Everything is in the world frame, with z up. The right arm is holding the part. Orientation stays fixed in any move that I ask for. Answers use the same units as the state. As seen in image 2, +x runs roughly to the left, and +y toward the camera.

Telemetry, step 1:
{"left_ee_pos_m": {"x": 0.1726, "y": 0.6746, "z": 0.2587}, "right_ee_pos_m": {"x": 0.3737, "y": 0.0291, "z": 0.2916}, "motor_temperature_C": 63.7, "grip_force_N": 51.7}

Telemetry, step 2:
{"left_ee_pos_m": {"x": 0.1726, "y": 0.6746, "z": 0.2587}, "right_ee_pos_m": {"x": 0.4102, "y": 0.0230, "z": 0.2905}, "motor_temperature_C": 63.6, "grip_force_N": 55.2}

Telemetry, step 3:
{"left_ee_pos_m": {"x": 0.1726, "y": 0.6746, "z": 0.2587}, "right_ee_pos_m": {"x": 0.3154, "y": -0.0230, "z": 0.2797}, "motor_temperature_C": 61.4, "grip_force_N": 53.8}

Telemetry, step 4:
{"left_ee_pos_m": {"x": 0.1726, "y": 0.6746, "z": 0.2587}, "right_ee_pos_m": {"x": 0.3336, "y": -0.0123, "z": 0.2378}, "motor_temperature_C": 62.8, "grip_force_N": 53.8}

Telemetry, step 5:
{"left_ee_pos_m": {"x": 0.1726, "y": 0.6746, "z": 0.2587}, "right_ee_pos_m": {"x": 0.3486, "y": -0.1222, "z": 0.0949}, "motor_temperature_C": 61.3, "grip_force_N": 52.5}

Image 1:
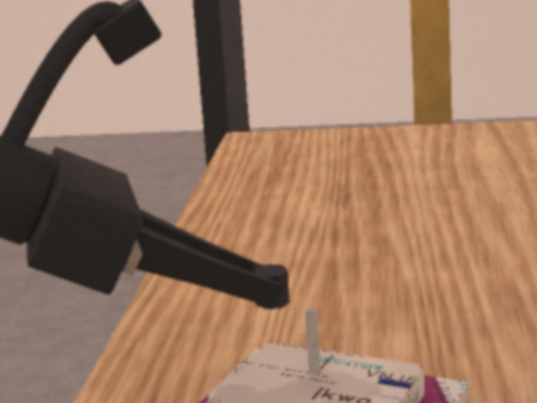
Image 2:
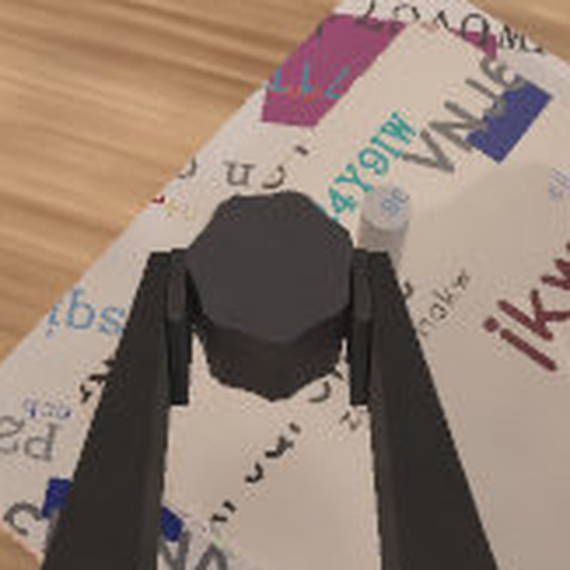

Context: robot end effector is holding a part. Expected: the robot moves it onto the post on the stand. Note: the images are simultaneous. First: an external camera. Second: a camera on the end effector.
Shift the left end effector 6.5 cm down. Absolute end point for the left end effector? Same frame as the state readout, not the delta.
{"x": 0.1726, "y": 0.6746, "z": 0.1937}
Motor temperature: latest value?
61.3 C
